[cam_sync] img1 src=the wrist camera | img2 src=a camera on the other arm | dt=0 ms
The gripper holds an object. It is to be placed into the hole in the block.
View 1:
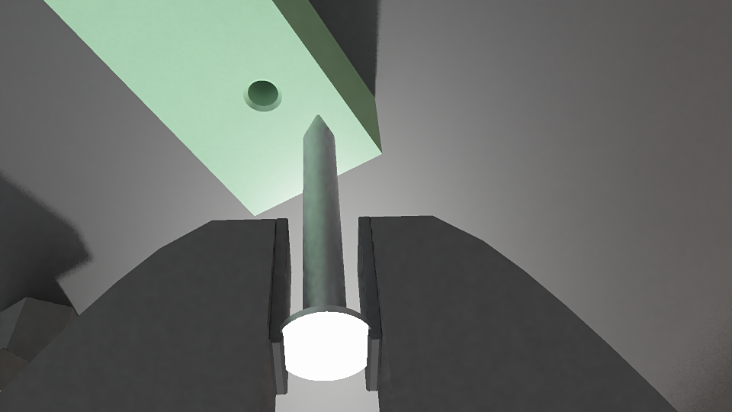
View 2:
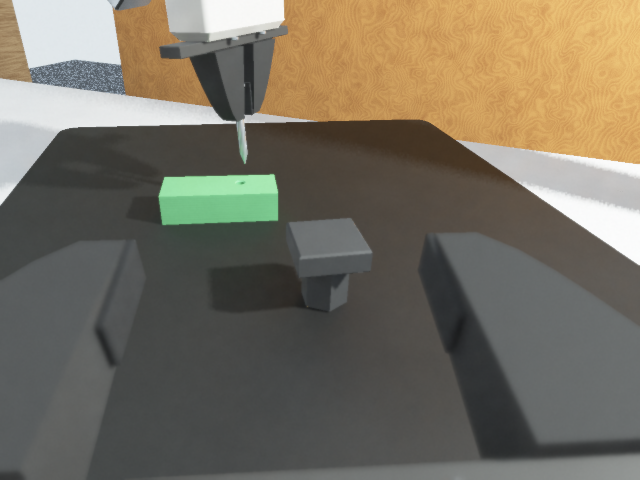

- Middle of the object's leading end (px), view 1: (318, 116)
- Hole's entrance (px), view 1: (262, 95)
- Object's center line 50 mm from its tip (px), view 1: (325, 328)
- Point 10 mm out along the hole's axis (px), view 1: (260, 127)
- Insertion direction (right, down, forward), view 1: [-0.06, -0.68, 0.73]
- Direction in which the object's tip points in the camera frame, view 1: [-0.07, -0.61, 0.79]
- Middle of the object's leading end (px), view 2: (244, 163)
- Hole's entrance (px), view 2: (240, 182)
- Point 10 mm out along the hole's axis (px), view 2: (239, 168)
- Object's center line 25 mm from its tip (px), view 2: (240, 128)
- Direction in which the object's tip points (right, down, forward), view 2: [0.04, 0.89, 0.45]
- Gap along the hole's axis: 9.6 mm
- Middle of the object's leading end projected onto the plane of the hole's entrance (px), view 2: (245, 176)
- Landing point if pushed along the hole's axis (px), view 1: (317, 86)
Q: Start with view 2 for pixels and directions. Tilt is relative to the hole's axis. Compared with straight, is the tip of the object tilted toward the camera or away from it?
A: The tip is tilted 3.1° toward the camera.
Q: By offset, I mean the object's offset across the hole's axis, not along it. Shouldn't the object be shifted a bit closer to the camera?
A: Yes
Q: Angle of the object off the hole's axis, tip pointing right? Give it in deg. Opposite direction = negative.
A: 4.4
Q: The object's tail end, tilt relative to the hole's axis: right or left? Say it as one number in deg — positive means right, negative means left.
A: -4.4
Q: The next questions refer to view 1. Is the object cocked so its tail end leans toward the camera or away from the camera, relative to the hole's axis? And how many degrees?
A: Toward, 5.4°
